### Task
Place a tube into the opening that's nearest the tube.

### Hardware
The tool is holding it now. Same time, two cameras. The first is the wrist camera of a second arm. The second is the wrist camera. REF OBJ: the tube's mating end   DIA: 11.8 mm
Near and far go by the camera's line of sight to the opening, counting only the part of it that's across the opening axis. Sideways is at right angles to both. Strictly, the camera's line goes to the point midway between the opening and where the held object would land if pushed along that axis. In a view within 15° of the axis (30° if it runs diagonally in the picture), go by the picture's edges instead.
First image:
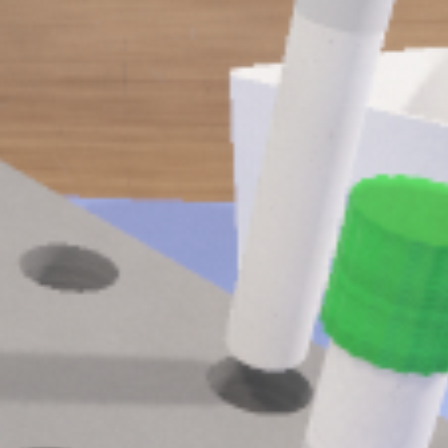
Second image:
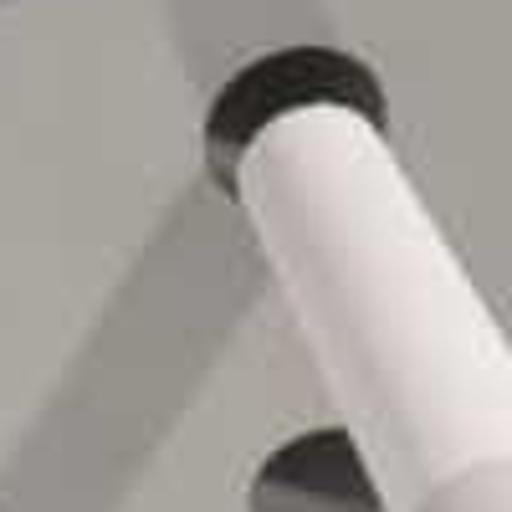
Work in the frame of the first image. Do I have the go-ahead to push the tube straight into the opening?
Yes. It's lined up and straight, so guide it straight in.

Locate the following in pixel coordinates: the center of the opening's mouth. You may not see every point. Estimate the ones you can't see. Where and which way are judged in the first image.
(260, 384)

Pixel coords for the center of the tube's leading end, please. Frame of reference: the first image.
(264, 350)

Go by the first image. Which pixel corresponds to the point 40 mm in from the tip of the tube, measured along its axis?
(324, 87)

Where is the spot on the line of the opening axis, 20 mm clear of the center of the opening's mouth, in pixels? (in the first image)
(287, 263)

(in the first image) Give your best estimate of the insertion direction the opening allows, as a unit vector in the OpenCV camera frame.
[-0.22, 0.86, 0.46]

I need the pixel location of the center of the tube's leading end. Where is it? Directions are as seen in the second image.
(306, 164)

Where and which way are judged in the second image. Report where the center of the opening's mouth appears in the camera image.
(294, 130)

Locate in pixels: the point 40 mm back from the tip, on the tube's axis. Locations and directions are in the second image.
(456, 443)

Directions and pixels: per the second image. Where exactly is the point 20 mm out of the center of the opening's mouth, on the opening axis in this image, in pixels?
(358, 248)

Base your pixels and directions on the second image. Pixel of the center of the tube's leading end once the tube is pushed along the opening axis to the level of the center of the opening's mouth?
(290, 133)

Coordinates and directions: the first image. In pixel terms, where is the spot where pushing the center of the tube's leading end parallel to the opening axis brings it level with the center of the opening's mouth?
(257, 383)
